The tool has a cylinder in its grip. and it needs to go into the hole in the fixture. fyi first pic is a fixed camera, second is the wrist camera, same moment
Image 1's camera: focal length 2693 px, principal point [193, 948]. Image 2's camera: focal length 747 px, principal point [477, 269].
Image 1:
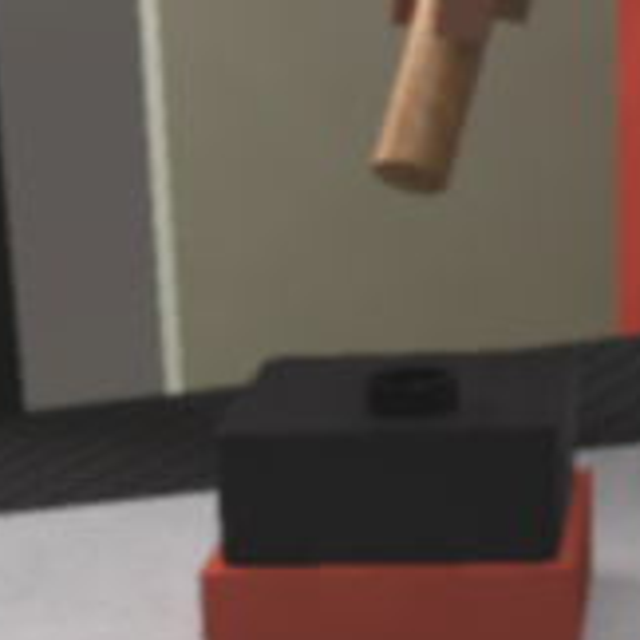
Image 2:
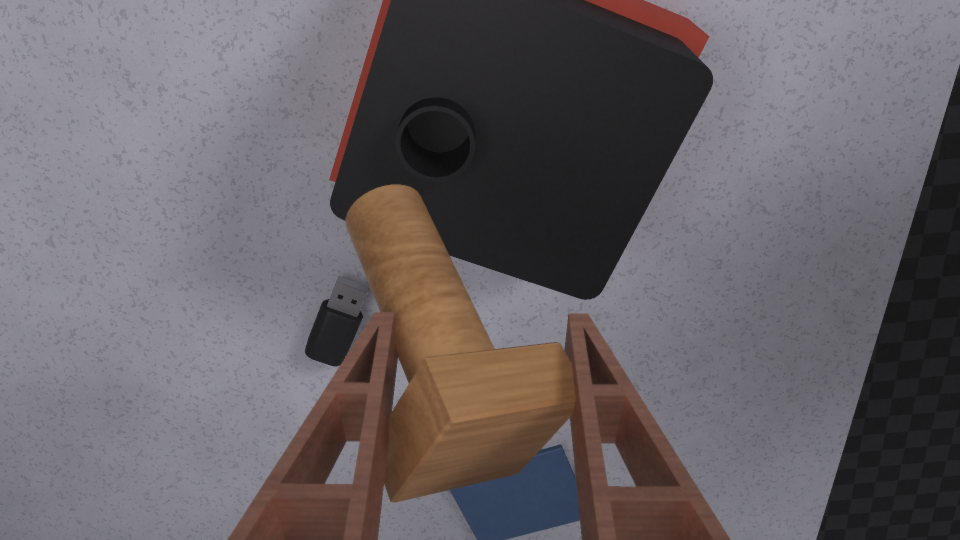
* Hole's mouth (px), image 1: [410, 375]
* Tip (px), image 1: [409, 177]
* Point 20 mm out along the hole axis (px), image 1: [407, 281]
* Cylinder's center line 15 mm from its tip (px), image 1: [428, 109]
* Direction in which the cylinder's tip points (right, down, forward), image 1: [-0.27, 0.96, -0.08]
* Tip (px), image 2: [384, 213]
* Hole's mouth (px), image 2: [435, 144]
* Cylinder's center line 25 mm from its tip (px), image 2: [427, 311]
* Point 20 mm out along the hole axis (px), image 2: [430, 175]
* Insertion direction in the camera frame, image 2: [0.01, -0.49, 0.87]
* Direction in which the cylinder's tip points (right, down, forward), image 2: [-0.38, -0.76, 0.53]
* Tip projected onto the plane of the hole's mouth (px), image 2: [404, 141]
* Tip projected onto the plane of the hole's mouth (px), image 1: [415, 382]
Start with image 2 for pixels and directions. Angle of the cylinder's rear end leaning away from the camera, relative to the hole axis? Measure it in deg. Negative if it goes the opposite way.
20
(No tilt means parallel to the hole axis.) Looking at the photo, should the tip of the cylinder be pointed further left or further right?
It should be pointed further right.
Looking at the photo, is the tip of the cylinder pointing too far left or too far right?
It's pointing too far left.
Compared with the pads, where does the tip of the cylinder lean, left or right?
Left
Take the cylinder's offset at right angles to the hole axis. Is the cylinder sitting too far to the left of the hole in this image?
Yes
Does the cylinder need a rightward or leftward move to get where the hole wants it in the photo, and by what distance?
Rightward, 7.8 mm
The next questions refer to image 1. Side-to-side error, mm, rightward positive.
1.1 mm
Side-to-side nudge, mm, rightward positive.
-1.1 mm
